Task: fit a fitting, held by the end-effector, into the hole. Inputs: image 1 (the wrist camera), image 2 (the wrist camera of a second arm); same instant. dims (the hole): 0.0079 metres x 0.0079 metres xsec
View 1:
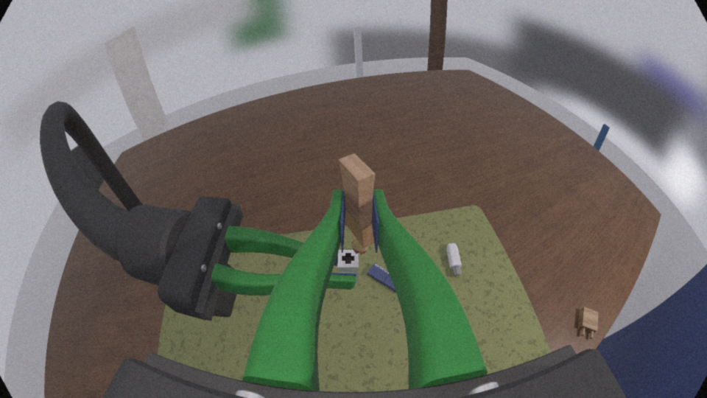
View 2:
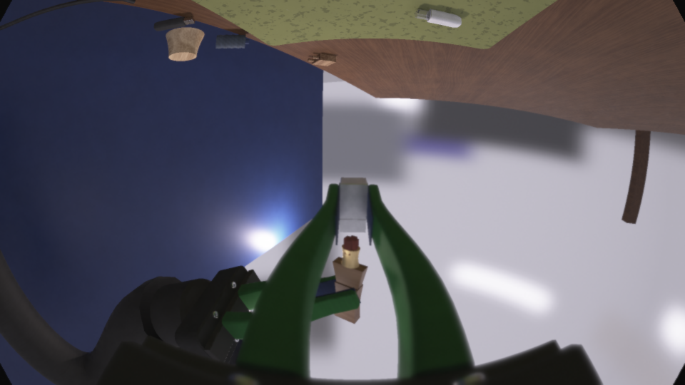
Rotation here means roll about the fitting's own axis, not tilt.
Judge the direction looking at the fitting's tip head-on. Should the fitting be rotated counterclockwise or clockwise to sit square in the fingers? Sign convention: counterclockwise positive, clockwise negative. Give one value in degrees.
30
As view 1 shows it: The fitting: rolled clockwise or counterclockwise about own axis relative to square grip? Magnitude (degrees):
Counterclockwise, 30 degrees
